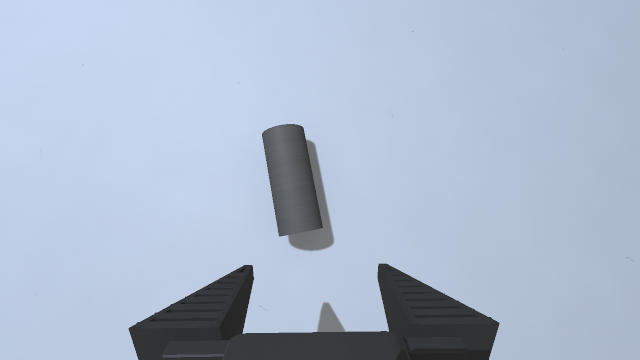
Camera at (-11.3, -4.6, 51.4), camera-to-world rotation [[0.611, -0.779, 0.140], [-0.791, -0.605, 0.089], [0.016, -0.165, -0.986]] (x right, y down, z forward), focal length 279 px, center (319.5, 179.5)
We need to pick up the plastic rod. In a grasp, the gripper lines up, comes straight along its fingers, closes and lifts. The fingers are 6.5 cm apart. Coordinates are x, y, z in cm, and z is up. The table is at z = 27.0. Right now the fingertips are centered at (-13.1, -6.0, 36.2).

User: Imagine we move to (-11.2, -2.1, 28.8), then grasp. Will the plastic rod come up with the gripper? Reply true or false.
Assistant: true
